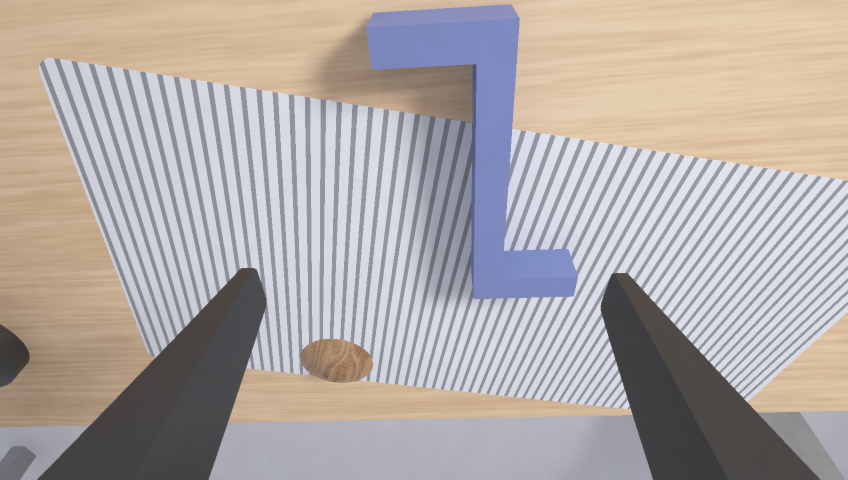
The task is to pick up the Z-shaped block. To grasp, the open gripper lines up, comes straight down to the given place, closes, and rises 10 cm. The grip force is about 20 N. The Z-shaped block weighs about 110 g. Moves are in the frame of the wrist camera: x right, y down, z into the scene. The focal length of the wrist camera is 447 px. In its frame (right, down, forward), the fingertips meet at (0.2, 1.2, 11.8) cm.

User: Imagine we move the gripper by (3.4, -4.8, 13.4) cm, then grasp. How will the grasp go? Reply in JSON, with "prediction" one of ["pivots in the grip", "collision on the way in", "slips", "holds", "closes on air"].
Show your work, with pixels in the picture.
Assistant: Open fingertips: (407, 175) and (569, 176)
Their height above the table: 1.2 cm
Way in: clear.
The fingers overlap it by 1.5 cm from their tips.
Width at the pads: 1.8 cm
Once gripped, the pads press on it head-on.
Weight: about 110 g
Center of mass: (489, 176), 0.1 cm horizontally from the middle of where it's gripped
The pads can hold that.
Answer: {"prediction": "holds"}

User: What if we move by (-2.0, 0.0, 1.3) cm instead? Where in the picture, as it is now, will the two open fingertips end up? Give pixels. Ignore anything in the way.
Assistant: (212, 280) and (520, 284)

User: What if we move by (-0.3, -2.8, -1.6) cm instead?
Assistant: (225, 169) and (622, 173)

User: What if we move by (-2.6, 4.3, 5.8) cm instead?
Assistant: (248, 378) and (478, 383)

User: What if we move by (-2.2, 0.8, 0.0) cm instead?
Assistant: (179, 316) and (522, 321)

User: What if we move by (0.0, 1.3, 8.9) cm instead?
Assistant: (331, 293) and (527, 296)

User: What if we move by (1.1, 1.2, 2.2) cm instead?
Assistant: (323, 316) and (613, 321)

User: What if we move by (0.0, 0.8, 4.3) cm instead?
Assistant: (304, 295) and (557, 299)

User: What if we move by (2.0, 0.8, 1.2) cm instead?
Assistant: (345, 306) and (658, 311)
